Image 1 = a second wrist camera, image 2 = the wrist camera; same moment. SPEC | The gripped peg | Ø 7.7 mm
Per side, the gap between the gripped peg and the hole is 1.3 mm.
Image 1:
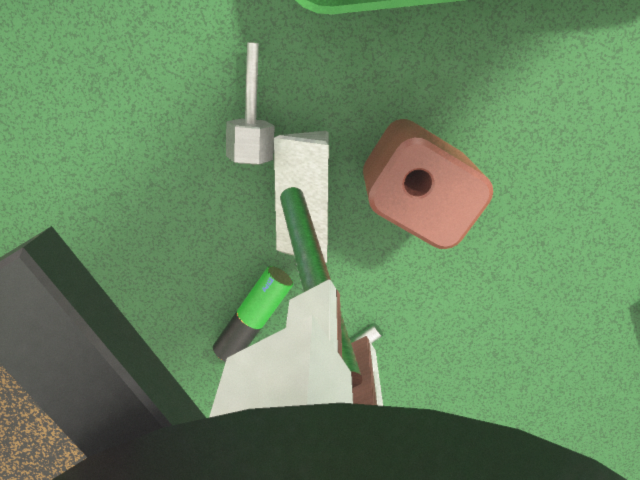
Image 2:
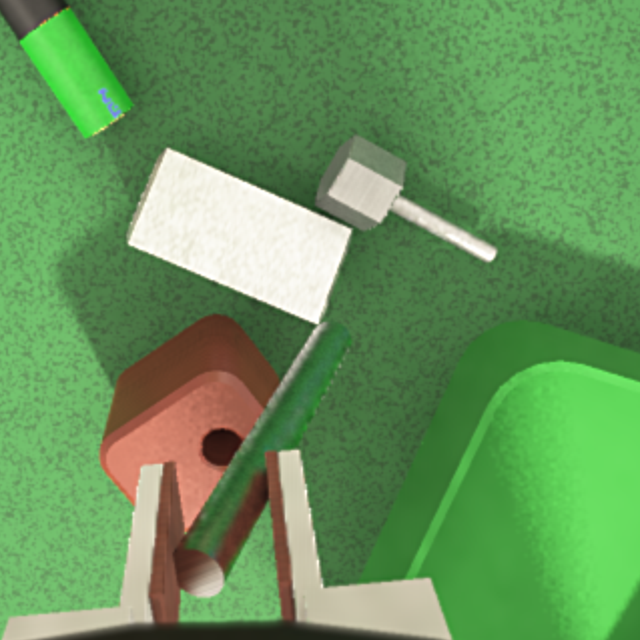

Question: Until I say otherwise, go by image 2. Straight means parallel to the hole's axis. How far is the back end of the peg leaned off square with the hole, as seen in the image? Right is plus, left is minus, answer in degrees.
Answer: -20°

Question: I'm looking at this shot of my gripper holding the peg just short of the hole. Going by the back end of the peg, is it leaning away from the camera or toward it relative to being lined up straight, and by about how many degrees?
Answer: Away from the camera, 2°

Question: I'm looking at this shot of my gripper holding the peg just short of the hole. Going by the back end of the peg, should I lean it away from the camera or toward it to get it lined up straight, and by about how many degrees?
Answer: Toward the camera, 2°

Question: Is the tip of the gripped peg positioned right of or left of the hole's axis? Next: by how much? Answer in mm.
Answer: right, 26.0 mm

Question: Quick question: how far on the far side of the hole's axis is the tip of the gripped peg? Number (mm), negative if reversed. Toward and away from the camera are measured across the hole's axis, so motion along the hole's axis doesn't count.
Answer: -35.8

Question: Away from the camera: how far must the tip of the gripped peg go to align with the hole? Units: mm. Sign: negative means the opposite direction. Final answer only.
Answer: +35.8
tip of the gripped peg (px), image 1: (292, 197)
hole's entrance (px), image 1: (418, 183)
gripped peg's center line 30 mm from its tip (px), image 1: (309, 257)
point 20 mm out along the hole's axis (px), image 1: (427, 200)
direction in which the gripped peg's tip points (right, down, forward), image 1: [-0.20, -0.61, 0.77]
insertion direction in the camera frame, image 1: [0.01, -0.37, 0.93]
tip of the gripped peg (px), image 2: (332, 339)
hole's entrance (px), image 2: (222, 449)
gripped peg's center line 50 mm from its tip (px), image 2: (251, 478)
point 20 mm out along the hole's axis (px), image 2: (222, 492)
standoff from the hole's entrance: 28.5 mm
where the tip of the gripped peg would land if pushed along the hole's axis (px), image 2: (317, 292)
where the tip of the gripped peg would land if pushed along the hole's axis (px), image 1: (297, 173)
